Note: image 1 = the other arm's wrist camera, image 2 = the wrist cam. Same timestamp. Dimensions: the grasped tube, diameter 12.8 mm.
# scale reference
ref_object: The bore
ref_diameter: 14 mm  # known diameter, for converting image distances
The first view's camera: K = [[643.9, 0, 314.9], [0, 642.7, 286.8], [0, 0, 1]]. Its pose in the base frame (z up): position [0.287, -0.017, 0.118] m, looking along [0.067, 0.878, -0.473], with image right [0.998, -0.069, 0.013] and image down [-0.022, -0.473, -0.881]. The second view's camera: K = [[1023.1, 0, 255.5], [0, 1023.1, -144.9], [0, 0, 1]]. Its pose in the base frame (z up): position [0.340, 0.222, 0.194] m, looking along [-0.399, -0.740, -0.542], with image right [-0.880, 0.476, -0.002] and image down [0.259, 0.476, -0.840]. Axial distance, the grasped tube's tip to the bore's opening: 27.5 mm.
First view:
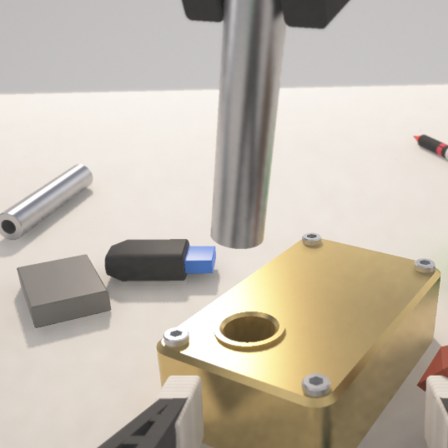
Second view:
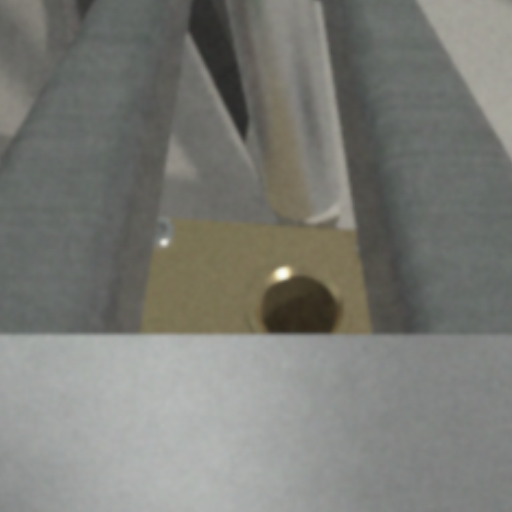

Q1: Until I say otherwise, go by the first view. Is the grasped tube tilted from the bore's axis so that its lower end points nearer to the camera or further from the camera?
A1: further

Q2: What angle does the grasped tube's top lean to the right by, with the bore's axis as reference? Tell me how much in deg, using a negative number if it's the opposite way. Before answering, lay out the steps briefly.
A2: Lower end at (237,236)
50 mm back along its center line: (255,15)
If it were straight, that would be at (226,11)
The difference has a component of 29.0 px to the right
At about 4.97 px/mm, that's 29.0 / 4.97 = 5.8 mm
Its top leans asin(5.8 / 50) = 7° that way, so its lower end points to the left
Answer: 7

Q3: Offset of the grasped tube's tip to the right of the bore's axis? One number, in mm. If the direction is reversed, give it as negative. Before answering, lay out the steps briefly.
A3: Lower end at (237,236), bore at (249,326)
Gap along the axis ≈ 27.5 mm
Pushed straight in, it lands at (241,332)
Its miss has a component of 7.7 px to the left
Scale that way ≈ 3.82 px/mm
Offset = 7.7 / 3.82 = 2.0 mm
Answer: -2.0

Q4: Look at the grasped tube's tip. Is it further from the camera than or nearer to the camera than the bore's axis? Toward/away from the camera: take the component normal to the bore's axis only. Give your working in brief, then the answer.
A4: The first view: lower end at (237,236), bore at (249,326)
The second view: lower end at (302,187), bore at (299,306)
Let g be the gap along the axis, d the offset away from the first view's camera, and s the offset to the right in the first view
s ≈ -2.0 mm
In the first view it looks 21.8 mm out along the axis: 0.85 g + 0.52 d = 21.8
In the second view it looks 18.2 mm out along the axis: 0.55 g - 0.68 d - 0.48 s = 18.2
Solving: g = 27.5 mm, d = -3.1 mm
Answer: nearer
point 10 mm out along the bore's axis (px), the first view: (248,293)
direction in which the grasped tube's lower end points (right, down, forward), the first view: [-0.14, 0.85, 0.52]
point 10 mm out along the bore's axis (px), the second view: (300,271)
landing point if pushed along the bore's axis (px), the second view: (299,288)
